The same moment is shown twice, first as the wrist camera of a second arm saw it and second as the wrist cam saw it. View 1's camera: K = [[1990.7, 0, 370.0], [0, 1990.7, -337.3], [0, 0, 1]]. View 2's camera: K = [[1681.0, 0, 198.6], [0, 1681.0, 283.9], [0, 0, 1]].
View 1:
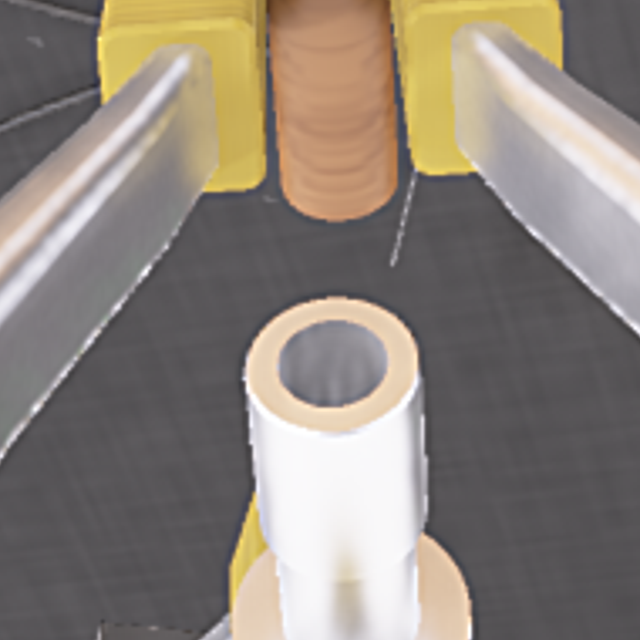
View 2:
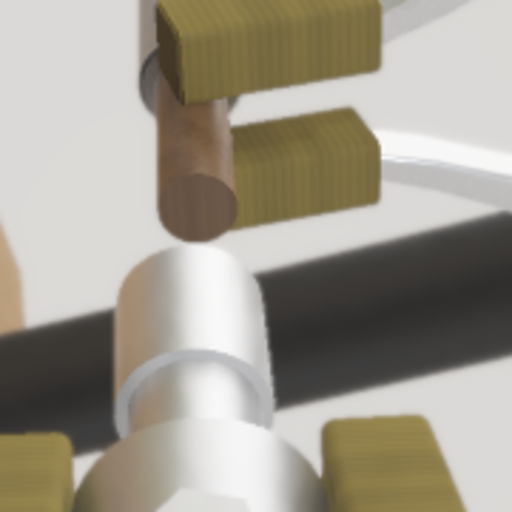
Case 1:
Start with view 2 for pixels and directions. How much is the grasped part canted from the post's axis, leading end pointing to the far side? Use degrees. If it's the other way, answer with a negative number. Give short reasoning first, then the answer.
If it were straight, the grasped part would be seen about 34° from end-on
It's seen about 34° from end-on
Its back end leans 34 - 34 = 0°
Answer: 0
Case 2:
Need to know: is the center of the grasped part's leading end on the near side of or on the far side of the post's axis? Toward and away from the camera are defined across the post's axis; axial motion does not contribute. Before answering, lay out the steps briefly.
View 2: leading end at x=189, y=305, post at x=197, y=209
View 1: leading end at x=332, y=363, post at x=339, y=177
Let g be the gap along the axis, d the offset away from view 2's camera, and s the offset to the right in view 2
s ≈ -1.5 mm
In view 2 it looks 10.4 mm out along the axis: 0.51 g + 0.86 d + 0.01 s = 10.4
In view 1 it looks 15.9 mm out along the axis: 0.73 g - 0.01 d + 0.68 s = 15.9
Solving: g = 23.2 mm, d = -1.6 mm
Answer: Near side
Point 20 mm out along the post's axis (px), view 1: x=351, y=348
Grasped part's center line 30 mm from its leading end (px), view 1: x=348, y=583
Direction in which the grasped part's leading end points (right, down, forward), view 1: [-0.04, -0.88, -0.48]
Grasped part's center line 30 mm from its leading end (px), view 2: x=198, y=485
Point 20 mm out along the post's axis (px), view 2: x=202, y=301
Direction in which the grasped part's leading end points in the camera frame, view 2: [-0.03, -0.55, 0.84]
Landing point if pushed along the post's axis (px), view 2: x=184, y=197
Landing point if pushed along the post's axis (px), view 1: x=318, y=167
